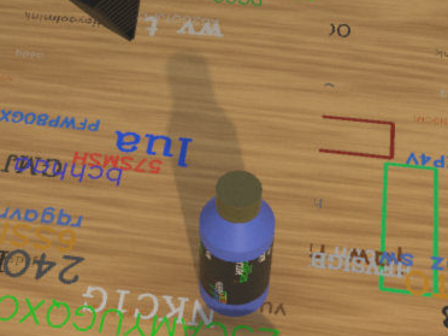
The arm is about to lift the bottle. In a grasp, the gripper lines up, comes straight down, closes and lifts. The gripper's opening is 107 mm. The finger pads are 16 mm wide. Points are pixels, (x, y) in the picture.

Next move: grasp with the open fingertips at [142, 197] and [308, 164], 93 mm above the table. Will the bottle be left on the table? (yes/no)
yes
